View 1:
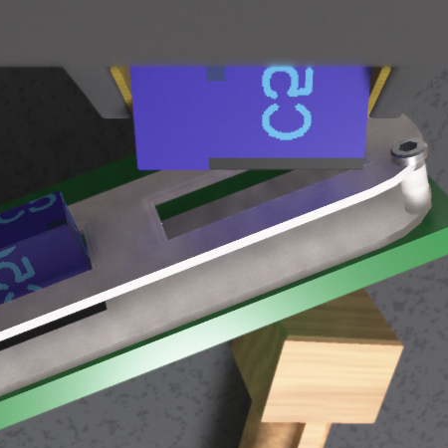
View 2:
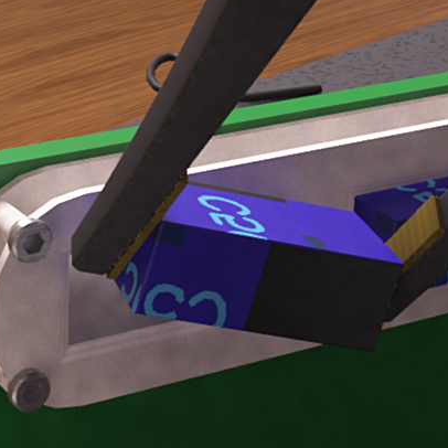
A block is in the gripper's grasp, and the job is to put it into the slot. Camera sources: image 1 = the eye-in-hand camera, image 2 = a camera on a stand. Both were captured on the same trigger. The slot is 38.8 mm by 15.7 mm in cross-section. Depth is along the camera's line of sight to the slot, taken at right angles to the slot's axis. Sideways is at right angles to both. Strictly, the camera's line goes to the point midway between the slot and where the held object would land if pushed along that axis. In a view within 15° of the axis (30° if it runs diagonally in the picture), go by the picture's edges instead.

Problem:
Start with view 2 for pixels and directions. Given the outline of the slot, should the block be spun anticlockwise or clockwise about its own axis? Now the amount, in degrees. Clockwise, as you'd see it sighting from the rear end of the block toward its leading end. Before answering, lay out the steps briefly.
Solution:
Across its leading end, its midline runs from (214,275) to (242,190)
Matched to the slot, that would run from (226,275) to (230,189)
So it's rolled about 15° clockwise
=> 15° anticlockwise

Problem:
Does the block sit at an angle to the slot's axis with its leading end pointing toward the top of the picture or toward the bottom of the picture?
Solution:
up

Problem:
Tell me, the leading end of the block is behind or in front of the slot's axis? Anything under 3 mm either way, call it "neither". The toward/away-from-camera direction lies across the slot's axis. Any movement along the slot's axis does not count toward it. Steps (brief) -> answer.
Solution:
View 2: leading end at (228,233), slot at (179,280)
View 1: leading end at (250,153), slot at (253,180)
Let g be the gap along the axis, d the offset away from view 2's camera, and s the offset downward in view 2
s ≈ -10.2 mm
In view 2 it looks 1.9 mm out along the axis: 0.64 g + 0.77 d + 0.02 s = 1.9
In view 1 it looks 0.8 mm across the axis (right is positive): -0.86 d + 0.52 s = 0.8
Solving: g = 11.8 mm, d = -7.1 mm
=> in front

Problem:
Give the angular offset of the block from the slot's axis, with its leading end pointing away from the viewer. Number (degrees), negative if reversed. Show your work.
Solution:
Leading end at (228,233)
20 mm back along its center line: (271,289)
If it were straight, that would be at (306,282)
The difference has a component of 21.8 px toward the viewer
At about 5.29 px/mm, that's 21.8 / 5.29 = 4.1 mm
Its rear end leans asin(4.1 / 20) = 12° that way, so its leading end points away from the viewer
=> +12

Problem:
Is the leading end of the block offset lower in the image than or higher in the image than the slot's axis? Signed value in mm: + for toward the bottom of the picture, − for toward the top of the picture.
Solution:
-10.2

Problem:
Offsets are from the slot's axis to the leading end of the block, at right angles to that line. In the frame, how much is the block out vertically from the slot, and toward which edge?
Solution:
10.2 mm, toward the top edge

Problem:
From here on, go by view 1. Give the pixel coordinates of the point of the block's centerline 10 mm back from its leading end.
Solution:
(250,96)

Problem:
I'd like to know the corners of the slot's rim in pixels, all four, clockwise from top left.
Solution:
(151,198), (334,128), (362,160), (166,236)

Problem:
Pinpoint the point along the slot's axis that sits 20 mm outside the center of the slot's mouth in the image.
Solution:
(224,83)

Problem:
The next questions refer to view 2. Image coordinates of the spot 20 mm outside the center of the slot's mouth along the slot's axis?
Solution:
(250,330)

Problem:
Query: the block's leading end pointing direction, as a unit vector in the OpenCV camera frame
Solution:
[-0.23, -0.33, 0.92]

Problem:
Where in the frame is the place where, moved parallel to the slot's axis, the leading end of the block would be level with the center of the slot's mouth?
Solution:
(186,206)

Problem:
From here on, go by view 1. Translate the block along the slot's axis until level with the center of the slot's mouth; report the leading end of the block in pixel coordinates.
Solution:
(268,211)

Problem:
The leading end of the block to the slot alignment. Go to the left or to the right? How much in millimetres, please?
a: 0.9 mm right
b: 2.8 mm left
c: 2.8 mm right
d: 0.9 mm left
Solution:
d
